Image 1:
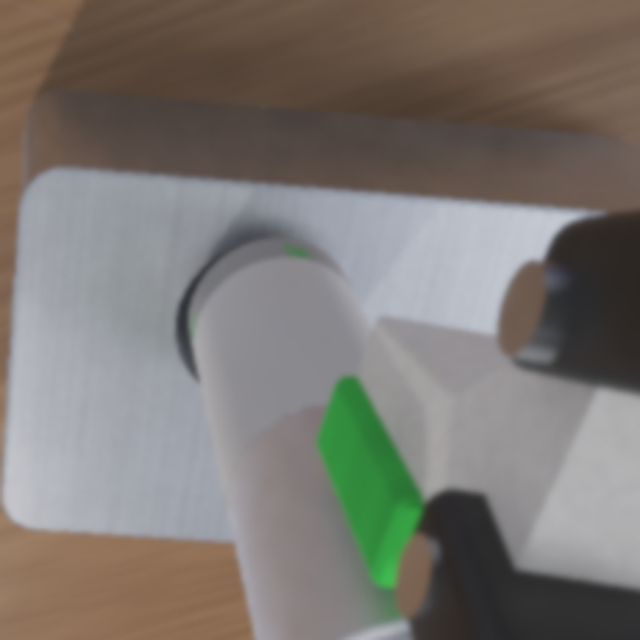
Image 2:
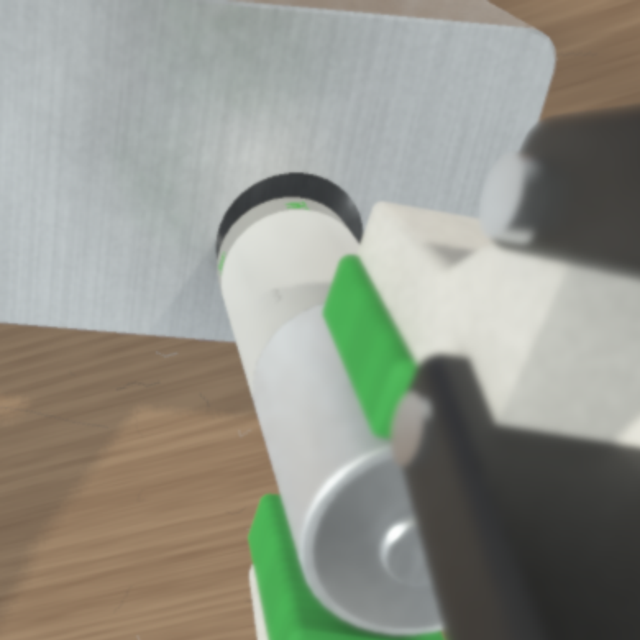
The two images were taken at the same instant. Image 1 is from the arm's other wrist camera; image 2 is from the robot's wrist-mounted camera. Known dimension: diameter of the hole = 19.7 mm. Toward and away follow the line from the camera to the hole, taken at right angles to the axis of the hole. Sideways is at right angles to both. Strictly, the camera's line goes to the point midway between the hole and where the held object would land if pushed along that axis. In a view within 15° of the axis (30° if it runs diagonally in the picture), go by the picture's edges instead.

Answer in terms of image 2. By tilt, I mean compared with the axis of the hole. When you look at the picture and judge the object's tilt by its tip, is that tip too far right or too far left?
The tip is too far left.
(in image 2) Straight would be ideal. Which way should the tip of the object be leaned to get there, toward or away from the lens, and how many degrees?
Toward the lens, 3.5°
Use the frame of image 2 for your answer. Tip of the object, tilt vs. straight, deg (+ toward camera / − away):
-3.5°
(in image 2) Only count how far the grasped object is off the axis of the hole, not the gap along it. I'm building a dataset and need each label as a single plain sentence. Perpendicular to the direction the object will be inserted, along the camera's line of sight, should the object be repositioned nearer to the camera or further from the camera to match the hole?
It should be repositioned nearer to the camera.
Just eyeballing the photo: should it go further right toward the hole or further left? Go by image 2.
It should go further right.
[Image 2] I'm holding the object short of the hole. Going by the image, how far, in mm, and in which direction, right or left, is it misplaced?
1.4 mm, left
